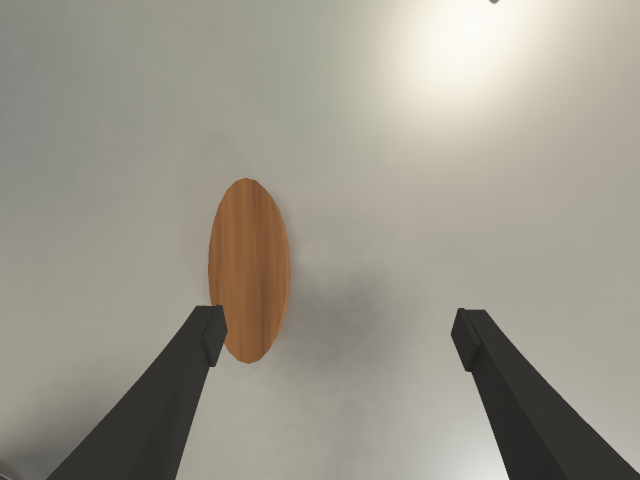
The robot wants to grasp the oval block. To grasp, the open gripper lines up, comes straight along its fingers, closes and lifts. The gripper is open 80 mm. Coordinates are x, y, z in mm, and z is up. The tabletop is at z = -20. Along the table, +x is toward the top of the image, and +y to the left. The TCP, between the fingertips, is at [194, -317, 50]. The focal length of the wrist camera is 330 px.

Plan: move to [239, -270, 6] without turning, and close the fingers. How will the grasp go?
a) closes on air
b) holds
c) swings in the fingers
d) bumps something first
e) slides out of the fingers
a

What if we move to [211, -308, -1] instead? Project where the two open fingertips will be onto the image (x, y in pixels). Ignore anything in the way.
[240, 267] and [397, 269]
